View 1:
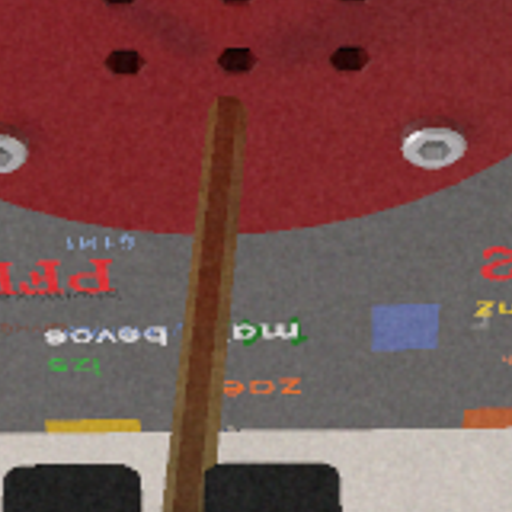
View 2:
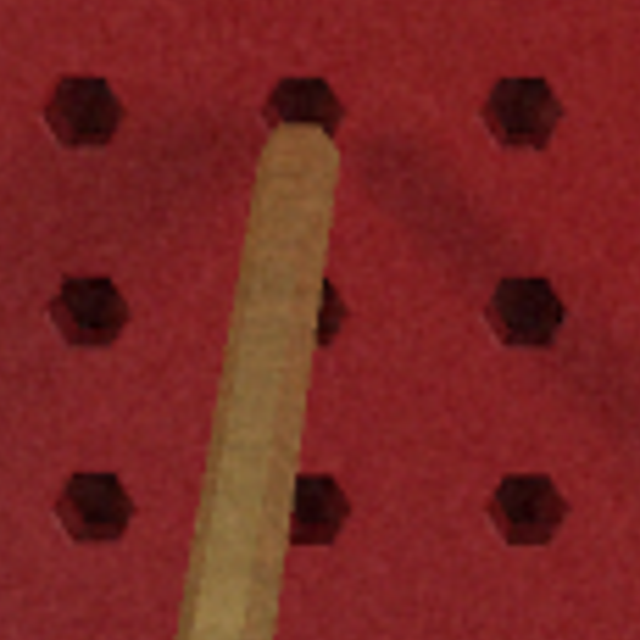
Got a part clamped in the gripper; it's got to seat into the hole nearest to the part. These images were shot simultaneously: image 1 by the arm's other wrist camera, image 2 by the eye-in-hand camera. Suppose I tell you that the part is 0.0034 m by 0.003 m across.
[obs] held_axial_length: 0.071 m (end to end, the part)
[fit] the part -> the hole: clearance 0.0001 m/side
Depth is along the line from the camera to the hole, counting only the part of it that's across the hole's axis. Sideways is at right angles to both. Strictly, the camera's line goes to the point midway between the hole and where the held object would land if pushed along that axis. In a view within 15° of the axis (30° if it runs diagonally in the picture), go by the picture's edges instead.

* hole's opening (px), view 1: (237, 62)
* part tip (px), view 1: (228, 109)
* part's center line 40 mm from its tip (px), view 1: (194, 441)
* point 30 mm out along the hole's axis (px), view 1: (242, 357)
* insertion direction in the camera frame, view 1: [0.00, -0.78, 0.62]
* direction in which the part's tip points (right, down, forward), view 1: [0.07, -0.58, 0.81]
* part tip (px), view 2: (300, 151)
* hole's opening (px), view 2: (301, 114)
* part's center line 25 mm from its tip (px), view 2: (242, 522)
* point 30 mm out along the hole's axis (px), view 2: (164, 346)
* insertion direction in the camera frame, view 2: [0.00, -0.12, 0.99]
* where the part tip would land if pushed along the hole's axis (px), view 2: (319, 117)
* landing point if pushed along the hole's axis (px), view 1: (227, 61)

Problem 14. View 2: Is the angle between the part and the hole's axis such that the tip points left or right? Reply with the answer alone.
left

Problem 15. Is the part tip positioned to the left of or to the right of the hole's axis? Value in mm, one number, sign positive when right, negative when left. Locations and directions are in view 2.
+0.8

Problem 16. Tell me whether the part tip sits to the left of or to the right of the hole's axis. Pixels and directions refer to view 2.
right

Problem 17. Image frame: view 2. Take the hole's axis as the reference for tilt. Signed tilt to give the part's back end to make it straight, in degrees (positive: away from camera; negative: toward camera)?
-12°

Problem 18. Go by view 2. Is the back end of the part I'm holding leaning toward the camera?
No.
